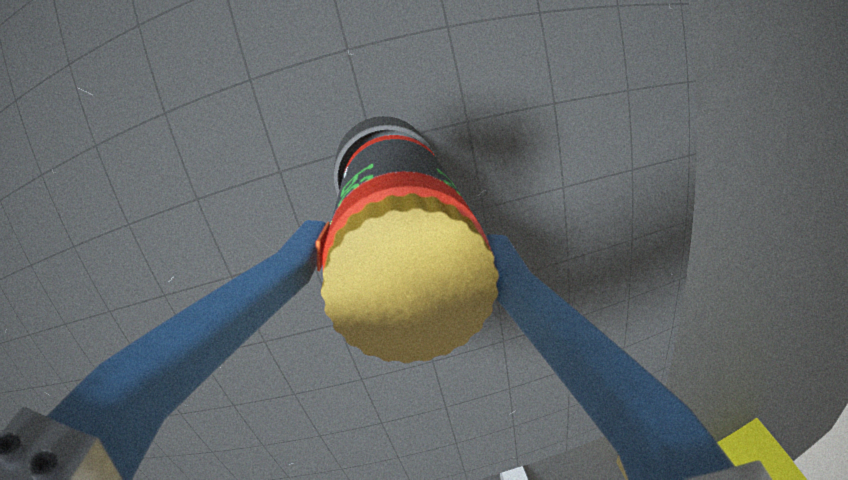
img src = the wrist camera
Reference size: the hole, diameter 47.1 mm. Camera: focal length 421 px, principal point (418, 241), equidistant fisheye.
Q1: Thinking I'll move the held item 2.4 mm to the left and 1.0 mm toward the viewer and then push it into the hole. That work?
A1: Not yet. Tilt the held item's rear end 2.1° to the right and 2.7° away from the viewer, pivoting on its leading end. Then make that move, and guide it straight in.
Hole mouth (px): (386, 177)
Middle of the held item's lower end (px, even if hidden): (393, 183)
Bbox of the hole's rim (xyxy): [337, 129, 435, 222]
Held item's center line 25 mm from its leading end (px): (396, 199)
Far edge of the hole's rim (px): (398, 221)
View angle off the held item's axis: 15.7°
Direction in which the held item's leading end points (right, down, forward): [-0.10, -0.40, 0.91]
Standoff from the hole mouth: 7.6 mm
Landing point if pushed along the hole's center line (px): (392, 178)
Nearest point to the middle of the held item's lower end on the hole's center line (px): (387, 182)
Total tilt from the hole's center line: 3.4°
